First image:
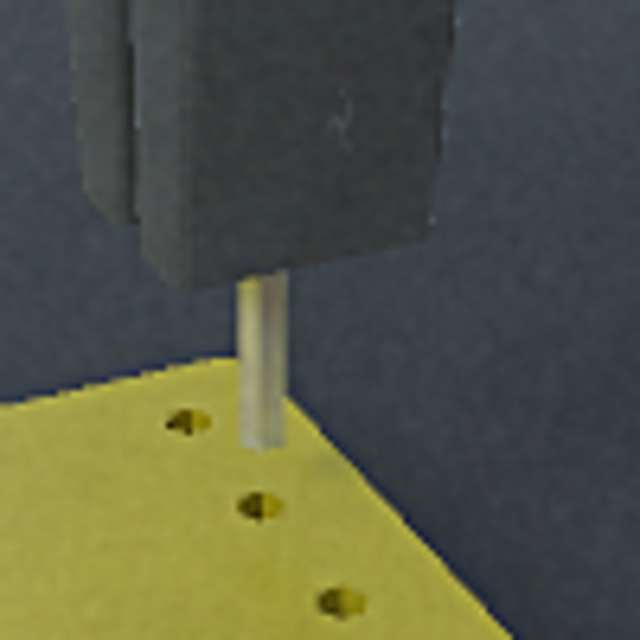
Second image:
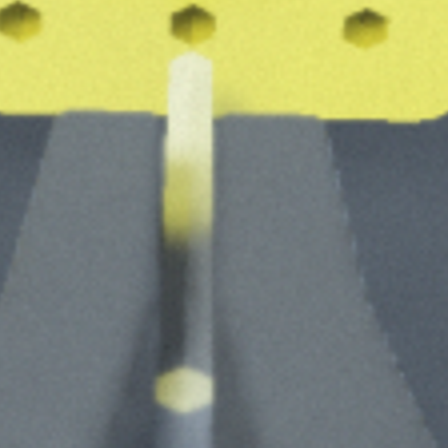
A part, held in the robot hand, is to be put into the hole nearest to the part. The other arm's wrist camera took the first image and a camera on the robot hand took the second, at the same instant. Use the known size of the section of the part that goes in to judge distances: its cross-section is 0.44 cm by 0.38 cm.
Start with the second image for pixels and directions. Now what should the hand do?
It's lined up and straight, so slide it straight in.
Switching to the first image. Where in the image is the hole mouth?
(260, 506)
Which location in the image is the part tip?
(262, 441)
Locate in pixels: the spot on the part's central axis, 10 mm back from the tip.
(262, 341)
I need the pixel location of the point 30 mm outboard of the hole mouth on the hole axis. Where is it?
(260, 195)
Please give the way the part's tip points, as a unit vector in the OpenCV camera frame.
[-0.02, 0.79, 0.62]
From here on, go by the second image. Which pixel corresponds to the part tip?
(191, 69)
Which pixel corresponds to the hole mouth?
(192, 25)
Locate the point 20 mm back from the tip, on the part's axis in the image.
(188, 216)
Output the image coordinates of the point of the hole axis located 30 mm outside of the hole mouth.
(187, 241)
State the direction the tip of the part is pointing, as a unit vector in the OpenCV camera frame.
[0.01, -0.50, 0.86]
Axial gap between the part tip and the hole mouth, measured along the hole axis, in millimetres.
6.7 mm
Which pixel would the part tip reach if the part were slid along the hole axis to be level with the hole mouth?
(192, 27)
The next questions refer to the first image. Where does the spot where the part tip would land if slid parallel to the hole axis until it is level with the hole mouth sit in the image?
(262, 505)
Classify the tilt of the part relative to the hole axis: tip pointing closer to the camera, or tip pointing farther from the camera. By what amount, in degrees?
0.0°
